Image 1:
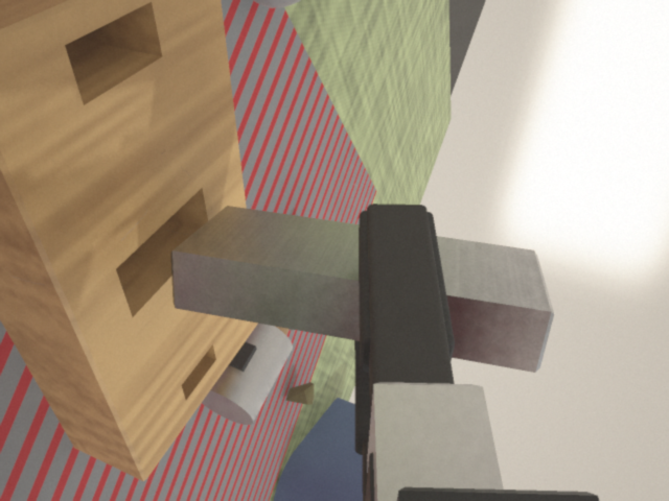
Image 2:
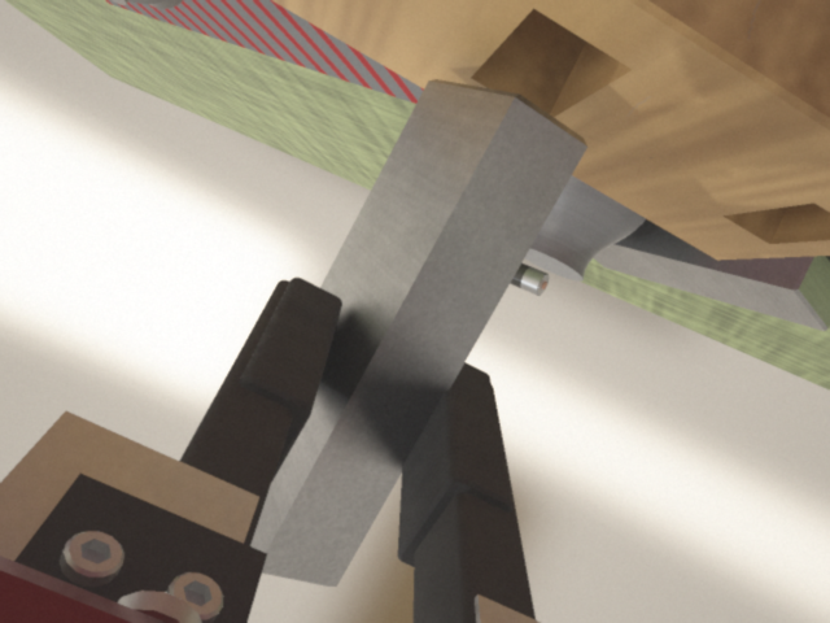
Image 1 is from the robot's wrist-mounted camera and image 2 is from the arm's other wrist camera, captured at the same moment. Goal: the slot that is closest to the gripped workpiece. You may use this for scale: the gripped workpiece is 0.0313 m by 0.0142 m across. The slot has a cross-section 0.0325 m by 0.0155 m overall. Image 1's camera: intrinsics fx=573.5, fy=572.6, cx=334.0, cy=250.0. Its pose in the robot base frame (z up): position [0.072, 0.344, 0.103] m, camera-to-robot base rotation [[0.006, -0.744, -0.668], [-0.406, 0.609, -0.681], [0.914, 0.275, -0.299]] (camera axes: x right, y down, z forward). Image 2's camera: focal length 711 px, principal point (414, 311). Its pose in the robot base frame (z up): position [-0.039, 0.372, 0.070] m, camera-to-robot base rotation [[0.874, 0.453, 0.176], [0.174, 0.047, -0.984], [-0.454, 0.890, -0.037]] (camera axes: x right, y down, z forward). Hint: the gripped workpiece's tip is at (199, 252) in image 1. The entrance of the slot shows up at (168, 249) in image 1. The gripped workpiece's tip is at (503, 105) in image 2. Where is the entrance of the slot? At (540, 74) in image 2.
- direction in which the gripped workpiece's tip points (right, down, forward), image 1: [-0.98, -0.15, 0.16]
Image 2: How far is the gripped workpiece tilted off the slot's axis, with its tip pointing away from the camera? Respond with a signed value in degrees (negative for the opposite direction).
-11.1
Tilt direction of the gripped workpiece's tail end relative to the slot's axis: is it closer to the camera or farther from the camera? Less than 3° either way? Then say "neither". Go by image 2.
farther
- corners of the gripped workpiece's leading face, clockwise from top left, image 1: (170, 252), (222, 209), (223, 252), (172, 302)
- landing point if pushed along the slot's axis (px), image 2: (519, 74)
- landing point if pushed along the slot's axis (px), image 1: (180, 246)
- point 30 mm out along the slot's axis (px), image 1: (279, 286)
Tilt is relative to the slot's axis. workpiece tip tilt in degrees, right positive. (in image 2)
1.8
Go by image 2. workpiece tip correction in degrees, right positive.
-1.8
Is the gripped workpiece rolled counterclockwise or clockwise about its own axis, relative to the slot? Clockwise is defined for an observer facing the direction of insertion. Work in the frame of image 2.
clockwise
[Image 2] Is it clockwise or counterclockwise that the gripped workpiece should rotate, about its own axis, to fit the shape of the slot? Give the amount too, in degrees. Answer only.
counterclockwise, 18.5°
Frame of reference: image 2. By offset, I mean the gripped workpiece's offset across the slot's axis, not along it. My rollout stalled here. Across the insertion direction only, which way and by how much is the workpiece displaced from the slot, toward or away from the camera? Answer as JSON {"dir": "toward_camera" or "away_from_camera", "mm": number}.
{"dir": "away_from_camera", "mm": 3.8}
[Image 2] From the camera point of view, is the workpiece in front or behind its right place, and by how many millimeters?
Behind, 3.8 mm
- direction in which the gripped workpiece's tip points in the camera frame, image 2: [0.48, -0.87, -0.15]
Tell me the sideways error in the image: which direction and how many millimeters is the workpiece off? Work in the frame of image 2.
Left, 2.9 mm
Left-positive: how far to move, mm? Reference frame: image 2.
-2.9 mm
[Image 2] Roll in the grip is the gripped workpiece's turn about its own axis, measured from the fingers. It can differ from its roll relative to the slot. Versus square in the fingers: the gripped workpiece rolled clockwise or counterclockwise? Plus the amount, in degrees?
clockwise, 18.5°
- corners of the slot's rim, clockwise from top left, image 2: (533, 8), (632, 69), (545, 122), (470, 77)
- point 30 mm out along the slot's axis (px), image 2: (451, 248)
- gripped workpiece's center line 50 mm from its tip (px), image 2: (356, 375)
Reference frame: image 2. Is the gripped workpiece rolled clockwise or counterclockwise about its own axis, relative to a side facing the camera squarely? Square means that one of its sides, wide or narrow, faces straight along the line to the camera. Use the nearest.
clockwise
